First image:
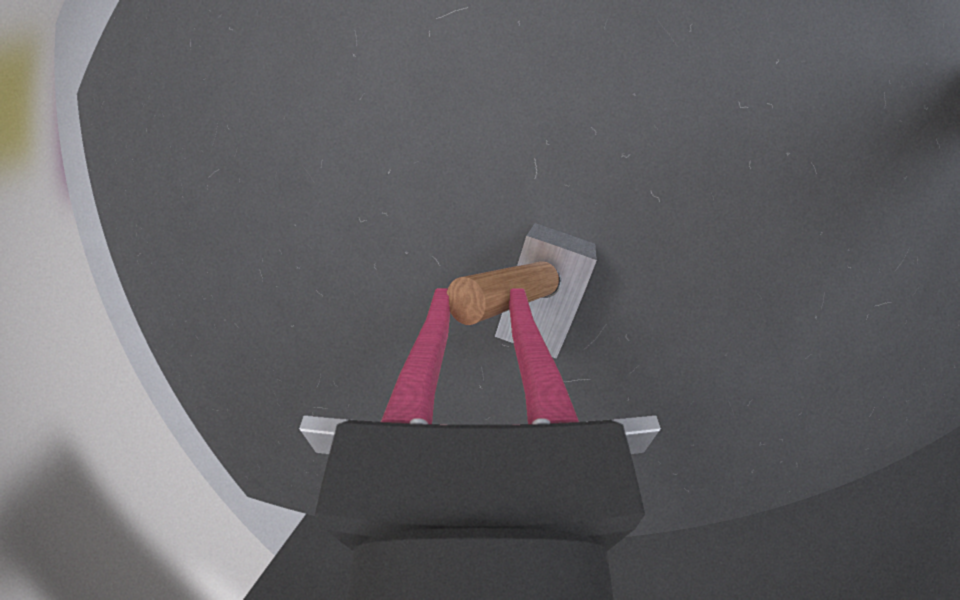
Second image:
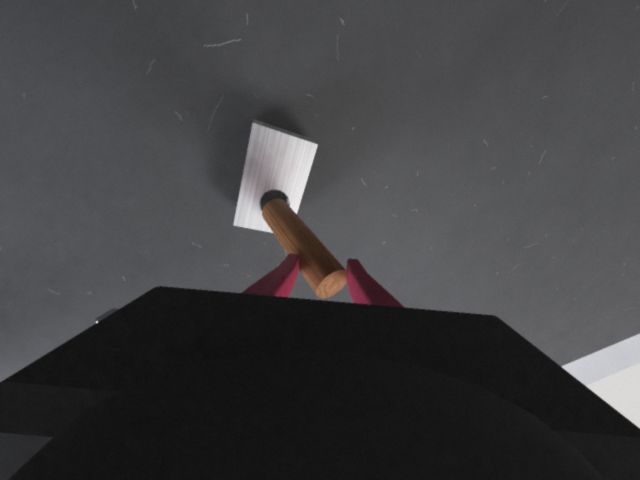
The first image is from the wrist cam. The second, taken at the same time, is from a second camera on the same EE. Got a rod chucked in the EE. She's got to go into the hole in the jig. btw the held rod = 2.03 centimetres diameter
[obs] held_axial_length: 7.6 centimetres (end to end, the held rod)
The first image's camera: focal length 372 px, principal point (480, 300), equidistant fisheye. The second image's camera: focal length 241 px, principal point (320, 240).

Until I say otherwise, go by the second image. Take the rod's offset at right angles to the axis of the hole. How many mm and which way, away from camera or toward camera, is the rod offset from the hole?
3.5 mm away from the camera.
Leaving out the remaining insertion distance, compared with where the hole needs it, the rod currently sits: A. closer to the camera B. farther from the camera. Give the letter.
B
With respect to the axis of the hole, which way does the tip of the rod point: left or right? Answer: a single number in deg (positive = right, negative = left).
-17
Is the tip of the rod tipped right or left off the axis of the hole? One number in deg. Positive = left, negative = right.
17
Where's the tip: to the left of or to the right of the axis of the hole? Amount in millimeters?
left, 0.6 mm
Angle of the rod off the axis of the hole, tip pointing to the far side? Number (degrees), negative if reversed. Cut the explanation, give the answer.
-13
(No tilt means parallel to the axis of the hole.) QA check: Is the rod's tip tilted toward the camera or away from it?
The tip is tilted 13° toward the camera.
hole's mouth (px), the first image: (543, 281)
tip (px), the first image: (542, 278)
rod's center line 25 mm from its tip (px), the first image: (522, 284)
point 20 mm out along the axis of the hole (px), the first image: (539, 293)
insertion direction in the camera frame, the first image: [0.27, -0.39, 0.88]
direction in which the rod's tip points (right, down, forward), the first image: [0.57, -0.17, 0.81]
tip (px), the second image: (275, 211)
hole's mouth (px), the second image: (274, 204)
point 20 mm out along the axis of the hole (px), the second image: (276, 214)
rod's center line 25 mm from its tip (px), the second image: (290, 230)
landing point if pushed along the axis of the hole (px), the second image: (274, 208)
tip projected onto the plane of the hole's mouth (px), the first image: (543, 275)
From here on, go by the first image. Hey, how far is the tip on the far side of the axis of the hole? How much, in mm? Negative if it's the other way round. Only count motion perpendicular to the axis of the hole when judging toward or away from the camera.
-3.5
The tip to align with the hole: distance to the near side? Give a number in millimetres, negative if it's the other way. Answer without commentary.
-3.5
